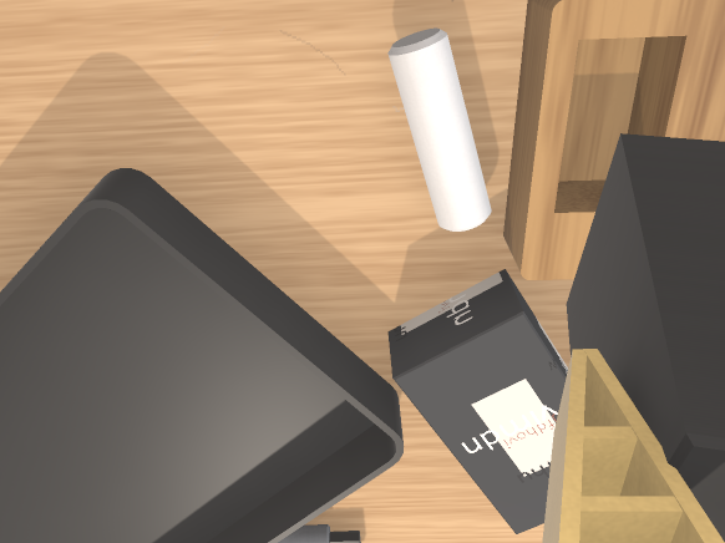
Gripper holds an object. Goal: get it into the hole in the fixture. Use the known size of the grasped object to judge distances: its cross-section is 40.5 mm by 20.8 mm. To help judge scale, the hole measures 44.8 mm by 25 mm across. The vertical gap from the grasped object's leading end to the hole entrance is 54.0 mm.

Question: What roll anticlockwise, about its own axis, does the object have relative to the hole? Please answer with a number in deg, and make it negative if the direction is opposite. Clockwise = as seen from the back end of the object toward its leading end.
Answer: -2
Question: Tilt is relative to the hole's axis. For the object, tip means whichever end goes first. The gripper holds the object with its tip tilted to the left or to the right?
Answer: The tip is tilted to the right.
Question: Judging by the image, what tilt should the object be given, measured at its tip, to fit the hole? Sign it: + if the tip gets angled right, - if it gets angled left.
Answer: -10°
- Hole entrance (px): (615, 130)
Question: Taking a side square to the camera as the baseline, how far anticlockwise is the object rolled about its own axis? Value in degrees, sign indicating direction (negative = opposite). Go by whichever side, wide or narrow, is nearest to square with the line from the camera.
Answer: -25
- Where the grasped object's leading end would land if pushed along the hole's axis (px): (566, 140)
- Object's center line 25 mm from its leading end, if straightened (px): (711, 300)
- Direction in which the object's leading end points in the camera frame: [0.20, -0.68, 0.71]
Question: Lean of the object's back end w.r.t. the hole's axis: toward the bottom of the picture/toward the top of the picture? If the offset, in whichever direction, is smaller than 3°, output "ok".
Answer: Down
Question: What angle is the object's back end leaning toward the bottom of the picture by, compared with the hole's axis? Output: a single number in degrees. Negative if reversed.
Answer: +14
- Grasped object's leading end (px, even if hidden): (648, 230)
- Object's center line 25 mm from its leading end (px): (670, 328)
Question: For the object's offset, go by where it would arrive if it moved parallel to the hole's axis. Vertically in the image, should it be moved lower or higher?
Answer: Higher
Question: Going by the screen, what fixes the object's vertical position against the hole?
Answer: Bring it higher
